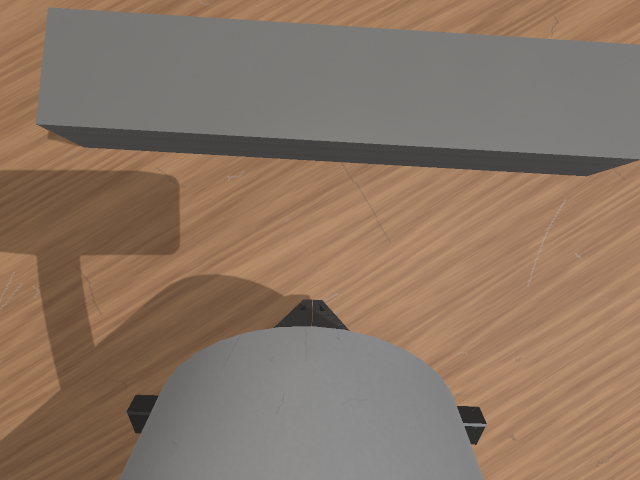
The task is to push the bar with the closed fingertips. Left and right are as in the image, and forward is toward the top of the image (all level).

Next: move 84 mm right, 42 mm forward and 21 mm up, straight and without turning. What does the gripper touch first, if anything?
Nothing

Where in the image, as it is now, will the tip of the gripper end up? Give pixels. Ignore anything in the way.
(548, 202)

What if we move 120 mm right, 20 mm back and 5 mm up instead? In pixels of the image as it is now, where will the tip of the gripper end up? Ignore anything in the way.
(615, 364)

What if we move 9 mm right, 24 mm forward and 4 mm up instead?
(335, 253)
